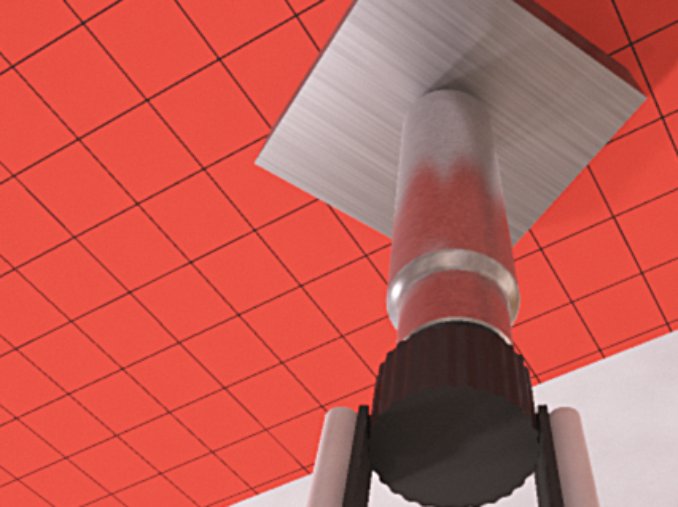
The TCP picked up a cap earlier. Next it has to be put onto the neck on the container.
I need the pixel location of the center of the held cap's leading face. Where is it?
(453, 387)

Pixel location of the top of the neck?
(455, 364)

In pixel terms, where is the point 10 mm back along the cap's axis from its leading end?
(453, 432)

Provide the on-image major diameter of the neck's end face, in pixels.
116 px

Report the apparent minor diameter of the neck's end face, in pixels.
85 px

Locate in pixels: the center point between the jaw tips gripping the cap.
(453, 435)

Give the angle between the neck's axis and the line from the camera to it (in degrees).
45°

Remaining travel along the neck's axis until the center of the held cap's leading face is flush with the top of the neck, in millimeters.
6.1 mm

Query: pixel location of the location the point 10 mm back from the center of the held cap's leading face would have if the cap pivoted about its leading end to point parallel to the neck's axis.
(454, 435)

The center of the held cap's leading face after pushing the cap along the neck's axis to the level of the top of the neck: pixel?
(452, 361)

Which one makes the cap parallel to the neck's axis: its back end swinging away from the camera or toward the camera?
away

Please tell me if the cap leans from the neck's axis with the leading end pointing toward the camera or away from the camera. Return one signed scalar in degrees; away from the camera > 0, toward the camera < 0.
3

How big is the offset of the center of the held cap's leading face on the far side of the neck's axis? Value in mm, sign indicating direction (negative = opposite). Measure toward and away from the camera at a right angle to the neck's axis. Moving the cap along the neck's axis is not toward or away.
-0.9

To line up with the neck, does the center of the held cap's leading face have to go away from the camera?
yes

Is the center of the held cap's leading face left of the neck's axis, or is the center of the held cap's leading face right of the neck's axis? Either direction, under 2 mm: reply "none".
none
